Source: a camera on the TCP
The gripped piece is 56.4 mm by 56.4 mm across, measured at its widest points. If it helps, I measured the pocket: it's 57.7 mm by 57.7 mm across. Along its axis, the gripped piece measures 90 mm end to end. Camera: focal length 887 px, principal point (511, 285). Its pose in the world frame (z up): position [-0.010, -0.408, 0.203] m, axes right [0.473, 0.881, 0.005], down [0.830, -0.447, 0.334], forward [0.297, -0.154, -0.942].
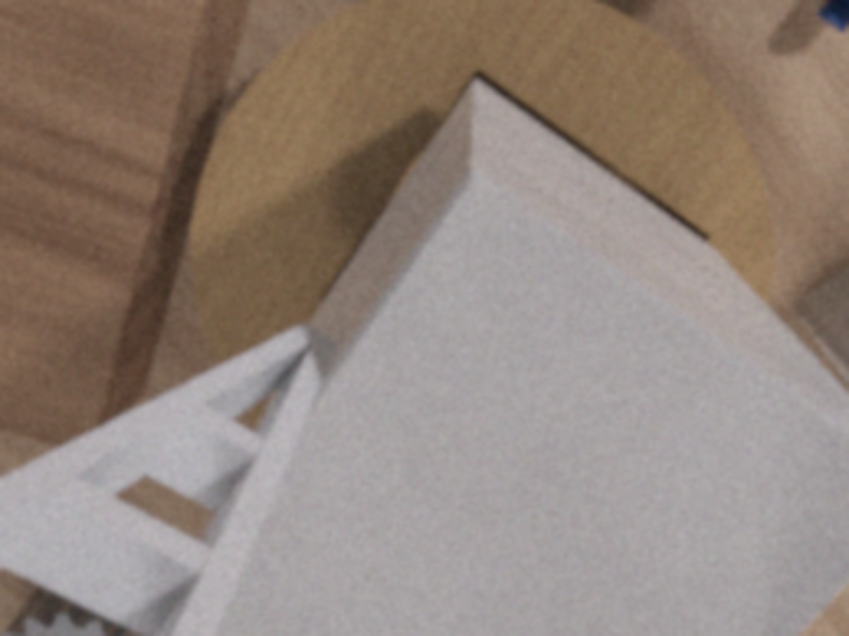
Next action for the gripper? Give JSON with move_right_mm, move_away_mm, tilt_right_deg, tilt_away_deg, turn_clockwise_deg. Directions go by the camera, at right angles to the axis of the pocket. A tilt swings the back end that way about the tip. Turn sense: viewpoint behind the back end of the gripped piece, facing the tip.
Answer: {"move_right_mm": 0.4, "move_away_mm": 0.0, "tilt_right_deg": -2, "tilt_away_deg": 1, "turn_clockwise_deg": 0}

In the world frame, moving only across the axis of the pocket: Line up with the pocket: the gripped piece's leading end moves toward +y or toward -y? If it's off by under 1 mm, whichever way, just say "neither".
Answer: neither

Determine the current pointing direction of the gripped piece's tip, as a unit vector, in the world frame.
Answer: [0.01, -0.04, -1.00]

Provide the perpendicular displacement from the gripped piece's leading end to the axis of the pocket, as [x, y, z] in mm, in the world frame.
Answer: [0.2, 0.3, 0.0]

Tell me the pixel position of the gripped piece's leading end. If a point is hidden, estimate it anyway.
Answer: (511, 283)

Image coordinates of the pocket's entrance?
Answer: (513, 268)

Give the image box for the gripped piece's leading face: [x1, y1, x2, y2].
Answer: [316, 82, 708, 457]

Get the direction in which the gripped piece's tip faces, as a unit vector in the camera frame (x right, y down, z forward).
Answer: [-0.04, -0.31, 0.95]

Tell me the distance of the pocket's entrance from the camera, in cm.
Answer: 18.2 cm

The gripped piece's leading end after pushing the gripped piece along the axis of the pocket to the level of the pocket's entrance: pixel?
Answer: (511, 268)
